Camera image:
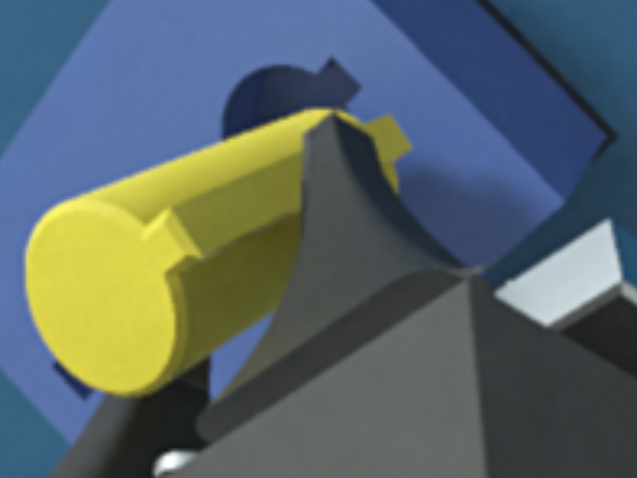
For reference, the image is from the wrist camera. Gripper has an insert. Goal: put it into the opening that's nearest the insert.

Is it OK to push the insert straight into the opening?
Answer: Not yet. Tilt the insert's back end 5° right and 3° down in the image, pivoting on its leading end. Turn it 8° counterclockwise, as seen from its back end. Shift the insert 10.7 mm left and 3.6 mm up in the image. Then slide it straight in.
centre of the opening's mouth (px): (286, 137)
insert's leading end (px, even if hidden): (331, 183)
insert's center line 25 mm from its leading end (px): (238, 230)
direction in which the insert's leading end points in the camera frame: [0.44, -0.29, 0.85]
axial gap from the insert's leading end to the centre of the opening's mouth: 8.1 mm
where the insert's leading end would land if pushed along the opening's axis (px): (352, 167)
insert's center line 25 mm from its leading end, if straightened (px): (253, 242)
